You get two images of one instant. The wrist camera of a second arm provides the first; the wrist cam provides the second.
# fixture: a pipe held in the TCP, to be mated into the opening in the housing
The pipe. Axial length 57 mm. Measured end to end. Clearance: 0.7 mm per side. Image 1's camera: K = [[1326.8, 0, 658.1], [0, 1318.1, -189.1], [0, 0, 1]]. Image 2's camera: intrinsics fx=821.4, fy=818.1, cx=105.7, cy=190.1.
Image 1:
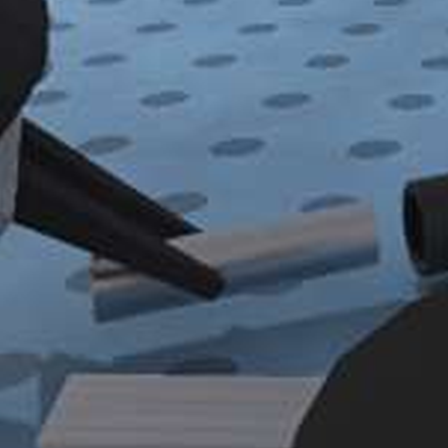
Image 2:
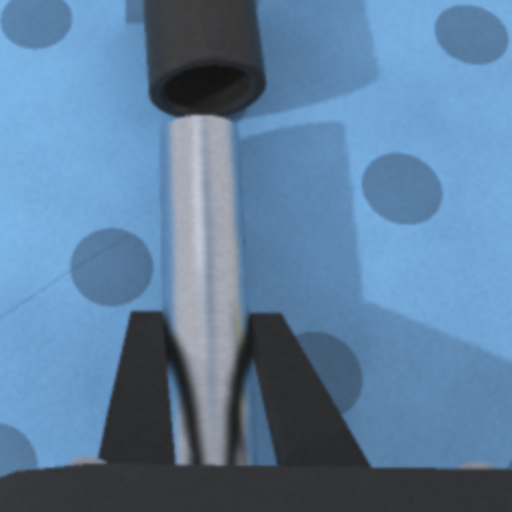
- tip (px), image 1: (372, 232)
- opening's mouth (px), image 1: (414, 228)
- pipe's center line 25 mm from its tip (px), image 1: (255, 256)
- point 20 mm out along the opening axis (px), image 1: (324, 248)
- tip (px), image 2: (198, 134)
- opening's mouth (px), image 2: (207, 91)
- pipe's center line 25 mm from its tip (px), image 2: (203, 268)
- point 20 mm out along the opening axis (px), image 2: (217, 191)
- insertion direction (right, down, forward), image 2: [-0.03, -0.91, 0.42]
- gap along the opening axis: 8.8 mm
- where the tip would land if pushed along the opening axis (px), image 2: (194, 91)
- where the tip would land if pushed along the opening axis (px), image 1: (411, 224)
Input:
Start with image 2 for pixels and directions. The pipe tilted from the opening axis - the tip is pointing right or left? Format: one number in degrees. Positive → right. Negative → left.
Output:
+2.8
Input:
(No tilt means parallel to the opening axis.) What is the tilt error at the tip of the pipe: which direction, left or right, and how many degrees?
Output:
Right, 2.8°
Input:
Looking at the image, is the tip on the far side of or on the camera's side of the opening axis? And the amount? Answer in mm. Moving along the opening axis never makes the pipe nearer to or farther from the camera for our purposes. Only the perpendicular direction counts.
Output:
0.4 mm to the camera's side
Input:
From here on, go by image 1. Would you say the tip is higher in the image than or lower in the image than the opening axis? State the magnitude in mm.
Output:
1.0 mm higher
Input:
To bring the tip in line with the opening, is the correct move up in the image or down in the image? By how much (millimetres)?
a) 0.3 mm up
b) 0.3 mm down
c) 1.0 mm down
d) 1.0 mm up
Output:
c
